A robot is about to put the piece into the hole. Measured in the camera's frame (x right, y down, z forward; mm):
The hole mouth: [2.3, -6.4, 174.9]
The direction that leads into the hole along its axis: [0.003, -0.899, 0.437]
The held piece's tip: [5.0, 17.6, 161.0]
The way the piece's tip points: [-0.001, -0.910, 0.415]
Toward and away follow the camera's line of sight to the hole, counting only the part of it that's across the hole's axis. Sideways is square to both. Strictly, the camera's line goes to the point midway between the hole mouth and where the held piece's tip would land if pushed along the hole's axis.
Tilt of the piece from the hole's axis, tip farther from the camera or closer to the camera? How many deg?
1.4 deg closer
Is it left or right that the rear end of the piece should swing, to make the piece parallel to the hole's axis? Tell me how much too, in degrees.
0.2 deg left
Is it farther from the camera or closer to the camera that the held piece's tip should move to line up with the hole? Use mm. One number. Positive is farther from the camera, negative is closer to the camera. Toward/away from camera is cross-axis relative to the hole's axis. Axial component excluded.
1.9
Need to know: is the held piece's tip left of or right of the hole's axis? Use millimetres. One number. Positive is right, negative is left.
2.9
